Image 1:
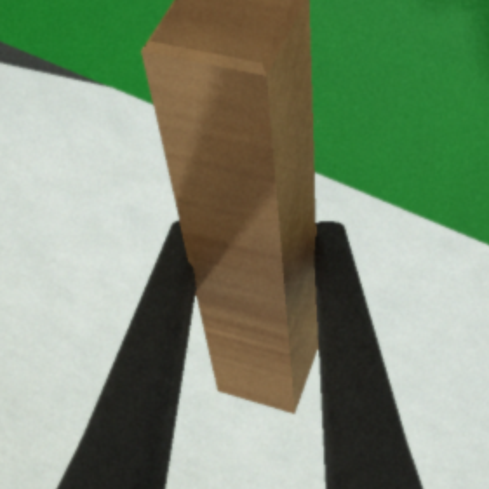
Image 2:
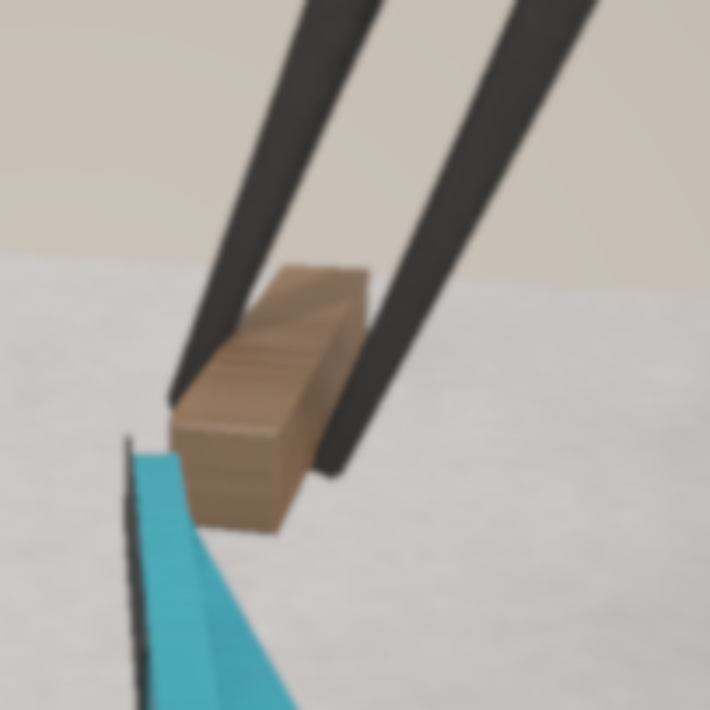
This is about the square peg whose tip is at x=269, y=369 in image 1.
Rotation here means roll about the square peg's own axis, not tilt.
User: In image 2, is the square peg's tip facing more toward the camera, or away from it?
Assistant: Toward

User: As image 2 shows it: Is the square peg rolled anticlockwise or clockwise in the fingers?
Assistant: Anticlockwise
